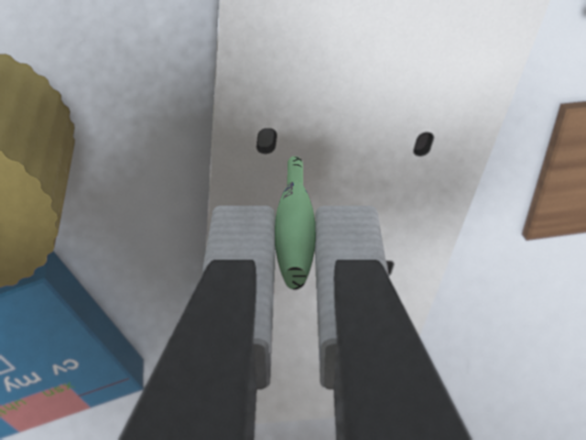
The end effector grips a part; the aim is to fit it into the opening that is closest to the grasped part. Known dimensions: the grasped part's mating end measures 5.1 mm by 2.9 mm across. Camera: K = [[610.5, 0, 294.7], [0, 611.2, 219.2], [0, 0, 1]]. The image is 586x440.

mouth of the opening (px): [266, 141]
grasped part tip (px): [295, 165]
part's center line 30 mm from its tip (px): [295, 272]
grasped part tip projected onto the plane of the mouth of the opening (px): [286, 135]
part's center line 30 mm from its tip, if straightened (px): [328, 274]
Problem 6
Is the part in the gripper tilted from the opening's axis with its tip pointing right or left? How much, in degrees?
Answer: right, 9°
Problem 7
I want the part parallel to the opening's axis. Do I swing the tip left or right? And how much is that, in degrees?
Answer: left, 9°
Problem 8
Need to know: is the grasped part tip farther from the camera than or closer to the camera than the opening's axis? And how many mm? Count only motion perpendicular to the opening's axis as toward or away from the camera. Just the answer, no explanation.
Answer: 0 mm
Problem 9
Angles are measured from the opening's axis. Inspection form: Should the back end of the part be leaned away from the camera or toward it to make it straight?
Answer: The back end should be leaned 4° away from the camera.
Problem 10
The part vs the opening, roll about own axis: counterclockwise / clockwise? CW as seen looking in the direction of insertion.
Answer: counterclockwise
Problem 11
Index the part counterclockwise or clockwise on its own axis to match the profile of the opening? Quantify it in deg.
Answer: clockwise, 7°
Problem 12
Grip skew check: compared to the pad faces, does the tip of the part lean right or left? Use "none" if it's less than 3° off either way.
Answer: none
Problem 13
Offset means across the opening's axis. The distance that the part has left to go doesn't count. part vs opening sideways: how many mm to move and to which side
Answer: 4 mm, left
